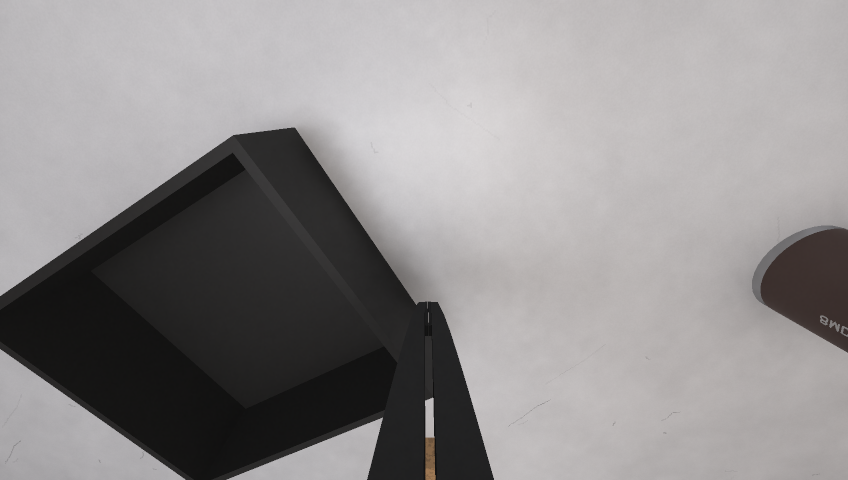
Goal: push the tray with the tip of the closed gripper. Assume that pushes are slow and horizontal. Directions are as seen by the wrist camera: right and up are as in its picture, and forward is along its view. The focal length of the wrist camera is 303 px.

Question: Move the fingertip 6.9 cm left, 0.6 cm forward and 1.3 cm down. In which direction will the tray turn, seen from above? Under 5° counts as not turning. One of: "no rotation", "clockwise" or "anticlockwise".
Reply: no rotation

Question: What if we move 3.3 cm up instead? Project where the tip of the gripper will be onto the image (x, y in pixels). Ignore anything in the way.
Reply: (427, 232)

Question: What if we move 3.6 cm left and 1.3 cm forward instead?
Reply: (353, 300)

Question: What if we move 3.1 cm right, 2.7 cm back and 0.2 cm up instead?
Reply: (515, 317)
